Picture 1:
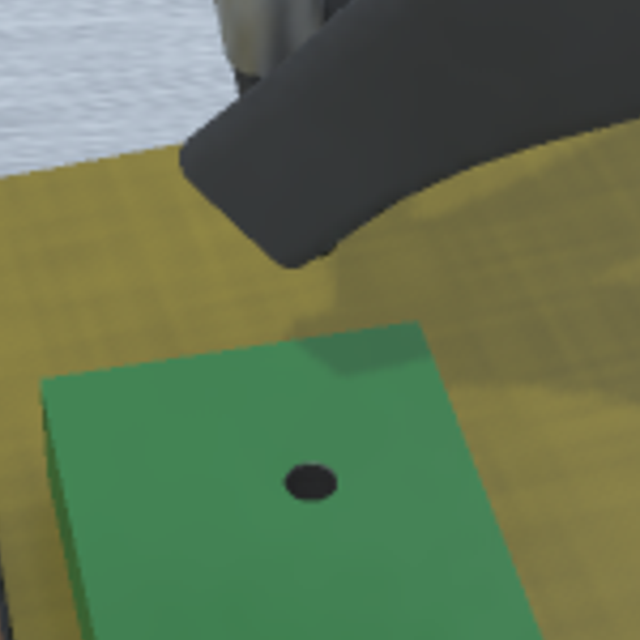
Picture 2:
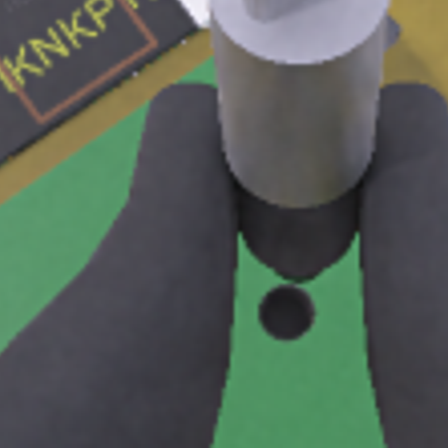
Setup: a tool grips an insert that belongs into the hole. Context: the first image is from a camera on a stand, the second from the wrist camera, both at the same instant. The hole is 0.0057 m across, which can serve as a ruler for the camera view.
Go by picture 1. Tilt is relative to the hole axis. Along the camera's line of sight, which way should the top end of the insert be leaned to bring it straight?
Toward the camera

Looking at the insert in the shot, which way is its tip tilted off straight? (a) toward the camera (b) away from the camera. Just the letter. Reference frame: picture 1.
a

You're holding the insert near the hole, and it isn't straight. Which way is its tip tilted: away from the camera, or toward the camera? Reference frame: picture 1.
toward

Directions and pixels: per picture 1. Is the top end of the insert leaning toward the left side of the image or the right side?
Left side

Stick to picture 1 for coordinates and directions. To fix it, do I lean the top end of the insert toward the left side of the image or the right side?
Right side

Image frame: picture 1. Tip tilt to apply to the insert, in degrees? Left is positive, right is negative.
+9°
